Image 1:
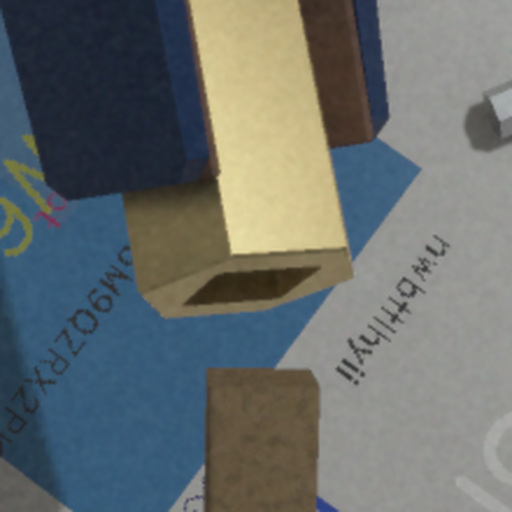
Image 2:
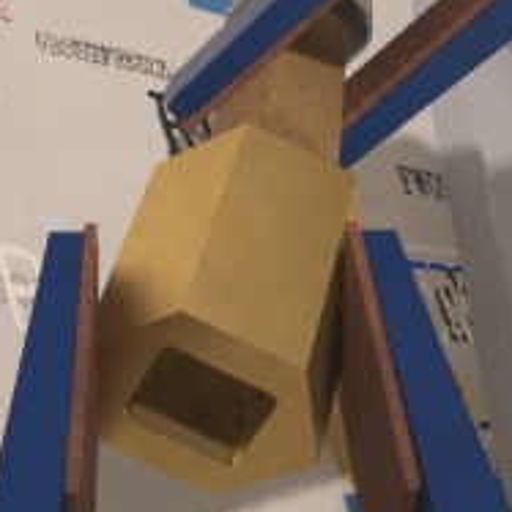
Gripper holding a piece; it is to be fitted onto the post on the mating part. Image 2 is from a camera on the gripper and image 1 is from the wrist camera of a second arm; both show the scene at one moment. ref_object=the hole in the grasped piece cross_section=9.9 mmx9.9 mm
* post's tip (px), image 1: (261, 377)
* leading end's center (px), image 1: (250, 286)
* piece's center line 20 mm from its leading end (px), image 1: (210, 74)
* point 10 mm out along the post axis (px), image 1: (263, 263)
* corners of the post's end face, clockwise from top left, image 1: (205, 367), (310, 368), (321, 388), (208, 387)
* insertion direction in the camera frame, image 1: [-0.01, 0.98, 0.19]
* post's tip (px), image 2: (268, 170)
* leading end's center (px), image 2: (261, 213)
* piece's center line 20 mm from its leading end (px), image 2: (208, 377)
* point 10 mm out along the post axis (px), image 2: (261, 204)
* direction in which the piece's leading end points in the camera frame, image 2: [0.25, -0.59, 0.77]
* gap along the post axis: 7.8 mm
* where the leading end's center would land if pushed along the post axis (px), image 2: (267, 186)
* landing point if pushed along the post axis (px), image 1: (248, 374)
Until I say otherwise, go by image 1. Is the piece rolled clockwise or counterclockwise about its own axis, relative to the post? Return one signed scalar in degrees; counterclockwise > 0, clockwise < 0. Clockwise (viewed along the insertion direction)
20
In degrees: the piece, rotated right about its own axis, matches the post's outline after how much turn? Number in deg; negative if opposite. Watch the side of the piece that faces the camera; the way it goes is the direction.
-20
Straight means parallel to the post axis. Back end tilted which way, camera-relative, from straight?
Away from the camera.
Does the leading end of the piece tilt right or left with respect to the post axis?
right
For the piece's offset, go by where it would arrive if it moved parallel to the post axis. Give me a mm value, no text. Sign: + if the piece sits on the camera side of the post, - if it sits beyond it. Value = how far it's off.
-1.1
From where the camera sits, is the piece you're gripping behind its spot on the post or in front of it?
Behind
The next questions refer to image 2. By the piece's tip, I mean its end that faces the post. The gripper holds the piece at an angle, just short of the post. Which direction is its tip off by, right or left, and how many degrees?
Right, 4 degrees
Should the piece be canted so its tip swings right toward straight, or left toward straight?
Left
